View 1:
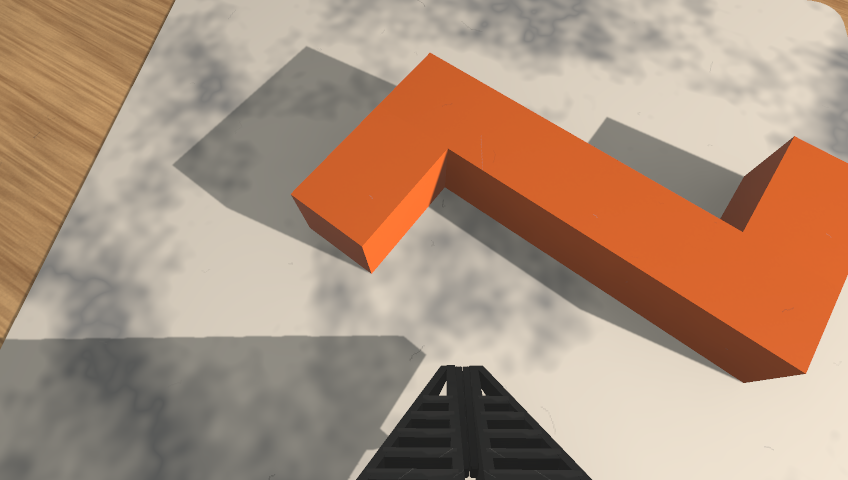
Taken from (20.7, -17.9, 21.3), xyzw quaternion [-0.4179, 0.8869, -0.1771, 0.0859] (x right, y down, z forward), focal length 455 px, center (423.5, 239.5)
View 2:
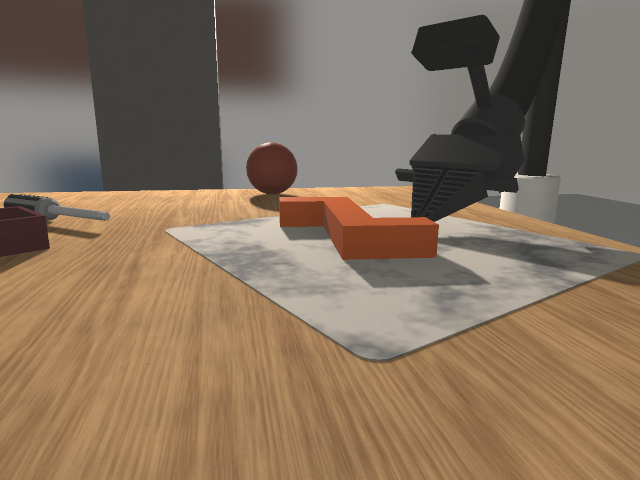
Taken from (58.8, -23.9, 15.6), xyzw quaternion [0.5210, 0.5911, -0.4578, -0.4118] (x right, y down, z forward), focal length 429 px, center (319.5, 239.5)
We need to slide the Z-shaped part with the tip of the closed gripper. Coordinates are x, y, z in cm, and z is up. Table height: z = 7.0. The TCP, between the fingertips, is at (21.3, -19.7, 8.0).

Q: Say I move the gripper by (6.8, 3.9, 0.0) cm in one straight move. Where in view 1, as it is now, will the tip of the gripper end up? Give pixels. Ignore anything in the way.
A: (219, 278)

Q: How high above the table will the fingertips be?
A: 1.0 cm

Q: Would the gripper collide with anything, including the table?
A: No.
